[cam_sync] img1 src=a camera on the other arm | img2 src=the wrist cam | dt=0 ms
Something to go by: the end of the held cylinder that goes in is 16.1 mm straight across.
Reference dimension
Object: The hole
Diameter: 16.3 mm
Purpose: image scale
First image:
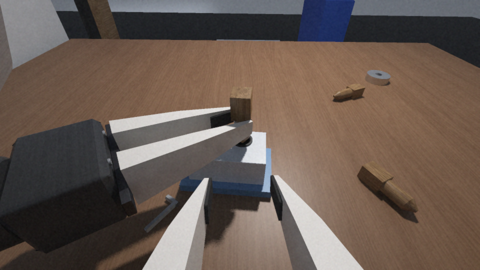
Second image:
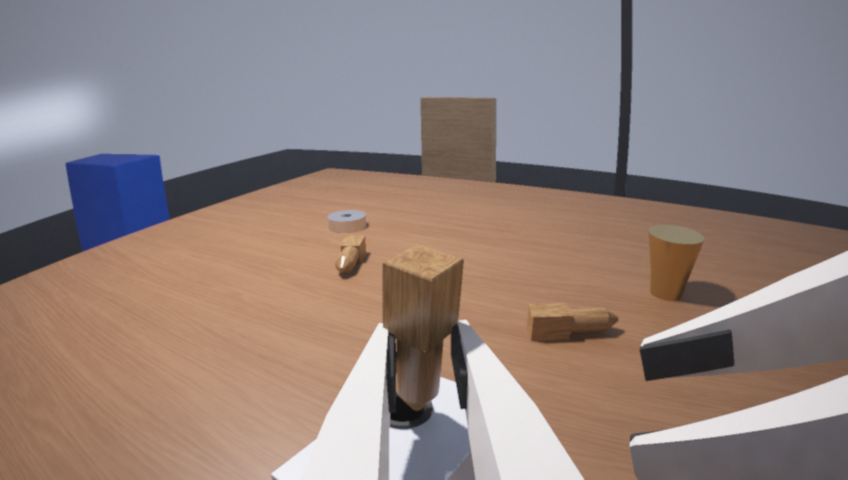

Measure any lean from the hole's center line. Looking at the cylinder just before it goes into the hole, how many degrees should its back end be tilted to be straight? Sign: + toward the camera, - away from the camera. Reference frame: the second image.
-4°
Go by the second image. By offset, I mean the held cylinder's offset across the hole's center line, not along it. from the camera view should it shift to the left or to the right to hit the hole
to the left
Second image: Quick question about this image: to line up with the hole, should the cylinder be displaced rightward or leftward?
It should be displaced leftward.
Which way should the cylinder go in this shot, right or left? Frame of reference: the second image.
It should go left.
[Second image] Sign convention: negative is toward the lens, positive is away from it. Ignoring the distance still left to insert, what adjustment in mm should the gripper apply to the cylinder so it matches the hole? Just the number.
3
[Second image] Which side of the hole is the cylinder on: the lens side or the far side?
the lens side
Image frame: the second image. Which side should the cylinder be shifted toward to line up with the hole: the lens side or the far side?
the far side
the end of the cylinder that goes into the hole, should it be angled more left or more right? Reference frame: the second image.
right
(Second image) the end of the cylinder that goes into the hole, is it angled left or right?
left
